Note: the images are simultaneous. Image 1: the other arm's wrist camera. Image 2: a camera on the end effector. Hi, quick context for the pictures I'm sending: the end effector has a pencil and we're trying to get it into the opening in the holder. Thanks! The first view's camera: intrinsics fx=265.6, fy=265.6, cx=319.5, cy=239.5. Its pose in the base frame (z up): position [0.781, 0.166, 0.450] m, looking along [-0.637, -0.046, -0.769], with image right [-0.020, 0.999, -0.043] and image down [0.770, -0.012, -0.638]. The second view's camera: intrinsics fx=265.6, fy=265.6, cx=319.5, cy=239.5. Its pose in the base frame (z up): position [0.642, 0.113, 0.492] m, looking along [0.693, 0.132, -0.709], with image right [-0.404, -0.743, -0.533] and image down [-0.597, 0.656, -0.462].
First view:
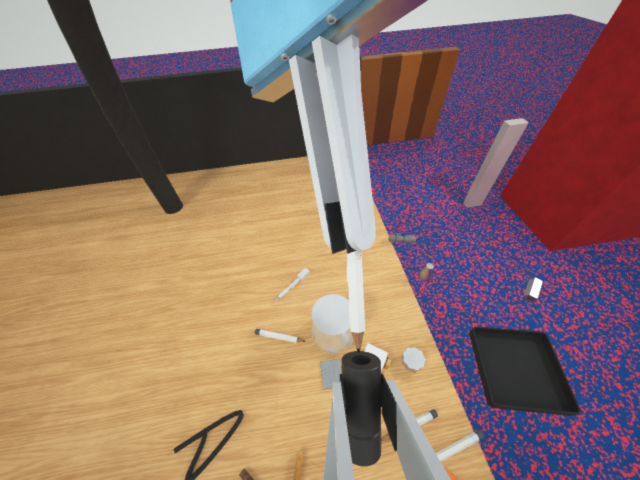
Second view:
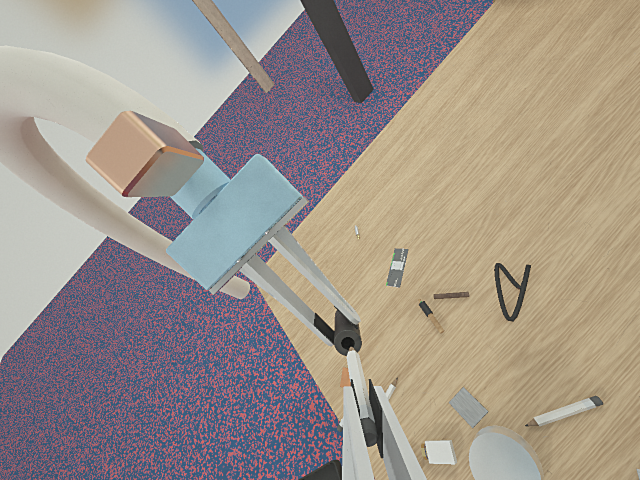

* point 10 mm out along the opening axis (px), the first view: [360, 343]
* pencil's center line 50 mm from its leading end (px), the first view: [354, 270]
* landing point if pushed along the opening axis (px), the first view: [358, 357]
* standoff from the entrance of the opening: 2.9 mm
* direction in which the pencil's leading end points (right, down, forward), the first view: [0.05, 1.00, 0.02]

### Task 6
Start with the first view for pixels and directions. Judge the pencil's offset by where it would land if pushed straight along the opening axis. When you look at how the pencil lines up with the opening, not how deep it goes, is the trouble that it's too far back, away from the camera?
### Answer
Yes
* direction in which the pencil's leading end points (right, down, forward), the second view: [0.02, -0.12, 0.99]
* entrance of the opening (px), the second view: [347, 343]

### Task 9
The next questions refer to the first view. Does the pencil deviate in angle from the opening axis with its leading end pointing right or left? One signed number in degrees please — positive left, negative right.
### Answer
-2.4

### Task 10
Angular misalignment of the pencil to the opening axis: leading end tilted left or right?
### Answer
right
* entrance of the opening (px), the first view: [361, 359]
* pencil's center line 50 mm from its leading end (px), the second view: [358, 387]

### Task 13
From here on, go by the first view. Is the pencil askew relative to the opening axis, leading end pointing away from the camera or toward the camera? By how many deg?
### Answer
toward, 1.6°
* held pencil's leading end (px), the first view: [358, 353]
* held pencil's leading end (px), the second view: [350, 346]
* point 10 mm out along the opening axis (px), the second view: [348, 349]

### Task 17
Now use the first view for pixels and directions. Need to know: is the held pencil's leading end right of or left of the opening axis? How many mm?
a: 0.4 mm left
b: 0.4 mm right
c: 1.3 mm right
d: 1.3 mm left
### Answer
d
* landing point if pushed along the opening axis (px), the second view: [350, 344]

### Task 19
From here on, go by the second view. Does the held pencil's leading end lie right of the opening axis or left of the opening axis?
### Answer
right

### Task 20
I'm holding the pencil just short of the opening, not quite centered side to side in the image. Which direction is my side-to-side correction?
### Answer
Leftward.
